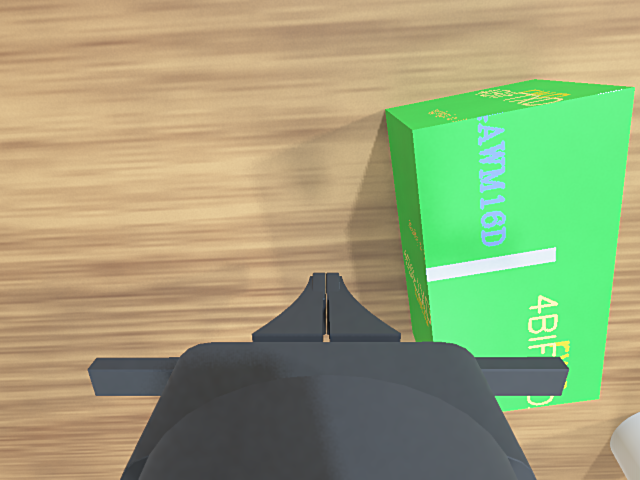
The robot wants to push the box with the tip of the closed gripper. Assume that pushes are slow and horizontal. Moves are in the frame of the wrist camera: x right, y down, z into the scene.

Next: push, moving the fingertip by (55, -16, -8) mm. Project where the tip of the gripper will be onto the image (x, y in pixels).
(471, 248)

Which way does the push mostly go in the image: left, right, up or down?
right

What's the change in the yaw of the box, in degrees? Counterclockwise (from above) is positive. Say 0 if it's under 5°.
-14
